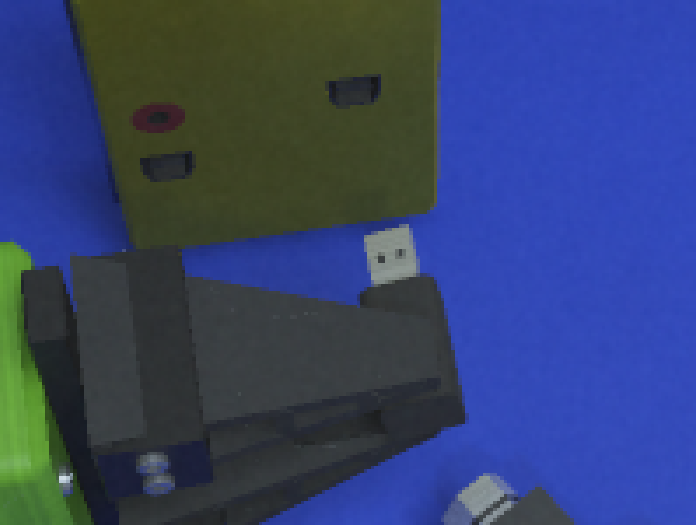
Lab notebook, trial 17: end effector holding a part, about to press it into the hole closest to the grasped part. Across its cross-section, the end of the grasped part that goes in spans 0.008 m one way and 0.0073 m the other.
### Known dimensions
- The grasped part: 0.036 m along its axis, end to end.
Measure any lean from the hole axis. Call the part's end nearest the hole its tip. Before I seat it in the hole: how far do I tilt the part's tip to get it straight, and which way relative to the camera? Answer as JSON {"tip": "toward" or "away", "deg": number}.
{"tip": "toward", "deg": 6}
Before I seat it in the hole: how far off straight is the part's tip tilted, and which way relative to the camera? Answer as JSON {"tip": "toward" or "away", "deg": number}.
{"tip": "away", "deg": 6}
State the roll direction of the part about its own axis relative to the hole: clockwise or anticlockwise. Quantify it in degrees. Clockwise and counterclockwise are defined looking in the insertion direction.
Unclear from this view: somewhere between 5 degrees anticlockwise and 40 degrees anticlockwise. A closer look or another angle would help.
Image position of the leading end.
(390, 240)
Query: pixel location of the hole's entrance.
(354, 91)
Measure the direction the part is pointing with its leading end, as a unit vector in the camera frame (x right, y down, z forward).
[-0.19, -0.82, 0.53]
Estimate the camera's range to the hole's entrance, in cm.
39.1 cm
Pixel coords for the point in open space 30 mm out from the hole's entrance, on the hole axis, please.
(380, 233)
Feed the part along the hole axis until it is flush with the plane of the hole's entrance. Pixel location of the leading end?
(362, 91)
